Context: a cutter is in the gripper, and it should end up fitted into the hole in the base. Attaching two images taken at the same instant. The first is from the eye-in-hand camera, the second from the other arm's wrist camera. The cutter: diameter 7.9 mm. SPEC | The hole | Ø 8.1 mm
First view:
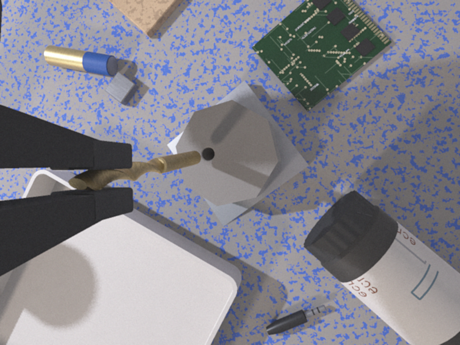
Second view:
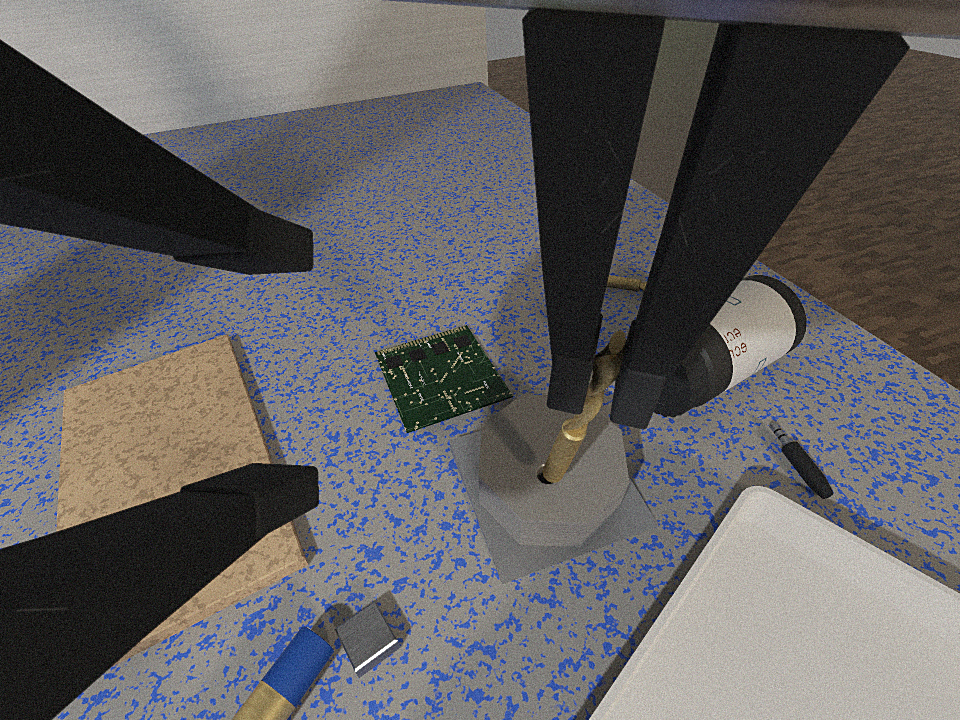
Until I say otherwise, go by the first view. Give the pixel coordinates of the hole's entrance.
(208, 153)

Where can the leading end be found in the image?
(195, 157)

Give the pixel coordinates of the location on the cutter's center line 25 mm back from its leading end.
(172, 162)

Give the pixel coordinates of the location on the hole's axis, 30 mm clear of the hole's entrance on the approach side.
(189, 152)

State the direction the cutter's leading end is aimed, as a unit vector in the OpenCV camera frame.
[0.34, -0.15, 0.93]

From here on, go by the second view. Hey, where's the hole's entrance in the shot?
(547, 474)

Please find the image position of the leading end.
(552, 473)

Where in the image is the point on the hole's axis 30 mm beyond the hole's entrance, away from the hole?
(554, 431)

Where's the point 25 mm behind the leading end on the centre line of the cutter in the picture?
(566, 445)

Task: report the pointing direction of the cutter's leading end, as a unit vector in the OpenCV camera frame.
[-0.07, 0.56, 0.83]

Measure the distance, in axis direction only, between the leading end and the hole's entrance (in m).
0.009 m

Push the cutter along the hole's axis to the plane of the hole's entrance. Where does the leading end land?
(550, 485)

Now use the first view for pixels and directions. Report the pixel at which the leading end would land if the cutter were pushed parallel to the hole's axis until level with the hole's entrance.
(201, 157)

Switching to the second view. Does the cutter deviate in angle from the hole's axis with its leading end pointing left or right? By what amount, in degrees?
Left, 6°

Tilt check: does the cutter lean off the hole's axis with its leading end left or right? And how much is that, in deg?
Left, 6°

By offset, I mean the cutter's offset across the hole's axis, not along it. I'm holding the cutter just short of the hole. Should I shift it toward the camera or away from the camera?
I should shift it away from the camera.

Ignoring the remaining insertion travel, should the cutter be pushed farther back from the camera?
Yes.

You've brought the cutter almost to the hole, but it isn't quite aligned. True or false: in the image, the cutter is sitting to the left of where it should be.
False

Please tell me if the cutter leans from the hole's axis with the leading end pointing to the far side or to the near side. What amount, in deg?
Far side, 6°

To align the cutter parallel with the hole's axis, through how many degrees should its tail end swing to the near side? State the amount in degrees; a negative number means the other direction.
-6

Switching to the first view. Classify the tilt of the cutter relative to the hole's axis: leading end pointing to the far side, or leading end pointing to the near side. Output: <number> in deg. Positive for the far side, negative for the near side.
-5

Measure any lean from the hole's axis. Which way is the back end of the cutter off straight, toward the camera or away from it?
Away from the camera, by 5°.

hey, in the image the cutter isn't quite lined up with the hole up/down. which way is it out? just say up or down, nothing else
down

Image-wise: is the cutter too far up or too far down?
Too far down
